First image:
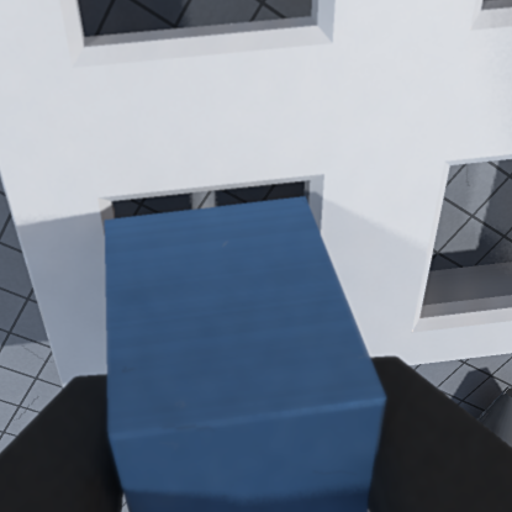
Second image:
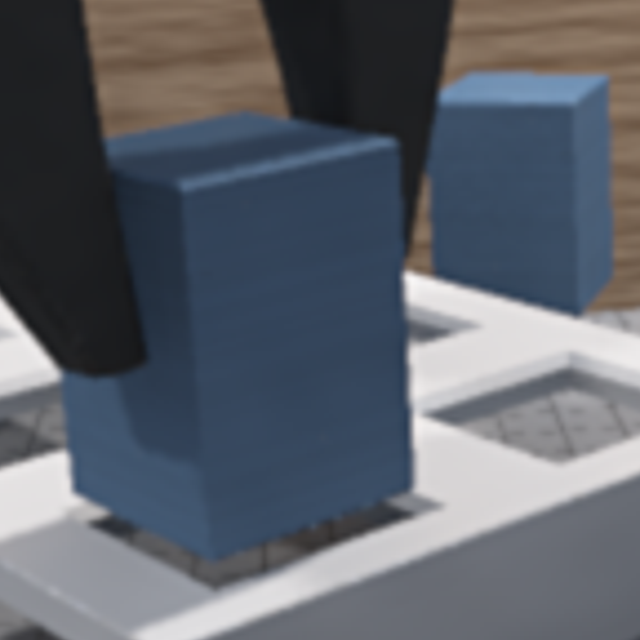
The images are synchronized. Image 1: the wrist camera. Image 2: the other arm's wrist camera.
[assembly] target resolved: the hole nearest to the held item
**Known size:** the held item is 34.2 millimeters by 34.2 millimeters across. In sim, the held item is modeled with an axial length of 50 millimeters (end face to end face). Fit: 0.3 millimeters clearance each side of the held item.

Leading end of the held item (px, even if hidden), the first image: (212, 287)
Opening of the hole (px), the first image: (217, 279)
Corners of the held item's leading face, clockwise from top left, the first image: (108, 220), (301, 198), (297, 343), (136, 363)
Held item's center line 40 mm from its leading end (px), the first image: (243, 450)
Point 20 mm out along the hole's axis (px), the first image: (231, 349)
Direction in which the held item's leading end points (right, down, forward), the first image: [-0.13, -0.71, 0.69]
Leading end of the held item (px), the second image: (243, 494)
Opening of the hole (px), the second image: (252, 508)
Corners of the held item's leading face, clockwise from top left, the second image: (77, 497), (268, 436), (410, 491), (212, 562)
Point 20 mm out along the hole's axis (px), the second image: (242, 371)
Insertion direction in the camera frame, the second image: [0.05, 0.96, 0.26]
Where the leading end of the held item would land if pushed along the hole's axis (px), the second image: (244, 510)
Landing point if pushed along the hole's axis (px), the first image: (210, 280)
